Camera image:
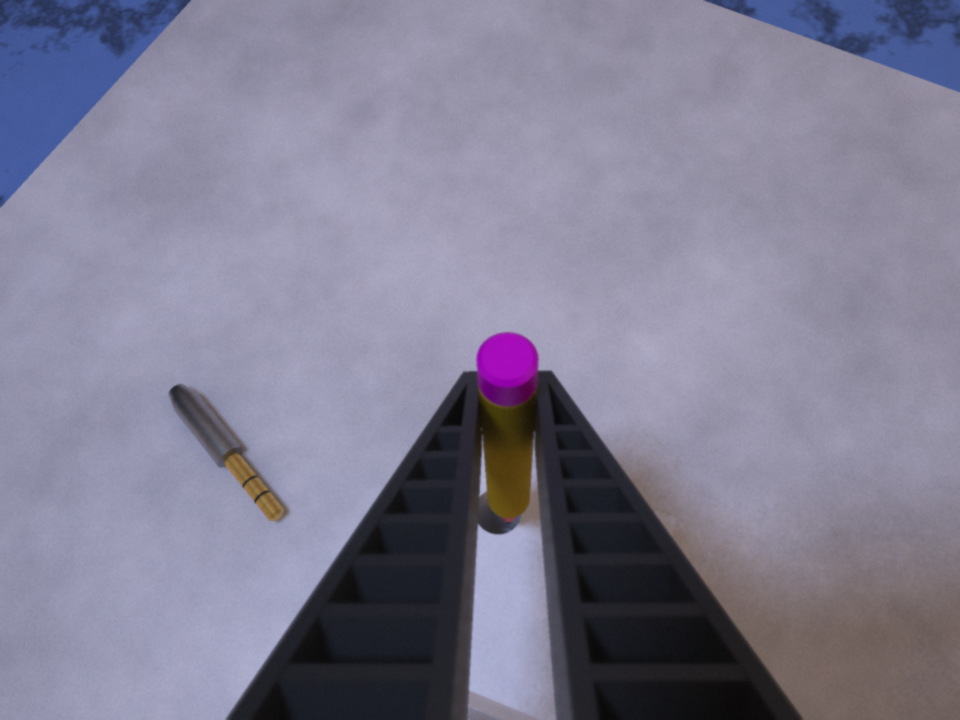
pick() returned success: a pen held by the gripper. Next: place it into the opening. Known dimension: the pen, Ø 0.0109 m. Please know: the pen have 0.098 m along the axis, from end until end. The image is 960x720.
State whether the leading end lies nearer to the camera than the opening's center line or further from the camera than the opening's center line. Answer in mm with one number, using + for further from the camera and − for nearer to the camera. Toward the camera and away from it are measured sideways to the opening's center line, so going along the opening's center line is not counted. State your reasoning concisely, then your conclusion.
Leading end at [508, 522], opening at [498, 511]
Gap along the axis ≈ 7.6 mm
Pushed straight in, it lands at [509, 529]
Its miss has a component of 19.2 px nearer to the camera
Scale that way ≈ 3.39 px/mm
Offset = 19.2 / 3.39 = 5.7 mm
=> -5.7
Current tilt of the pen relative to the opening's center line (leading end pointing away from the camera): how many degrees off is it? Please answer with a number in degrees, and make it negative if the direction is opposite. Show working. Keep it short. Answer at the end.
If it were straight, the pen would be seen about 17° from end-on
It's seen about 17° from end-on
Its back end leans 17 - 17 = 0°
=> 0
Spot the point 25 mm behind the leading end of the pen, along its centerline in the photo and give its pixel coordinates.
[508, 493]
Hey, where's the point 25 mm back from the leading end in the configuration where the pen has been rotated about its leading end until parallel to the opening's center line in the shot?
[508, 493]
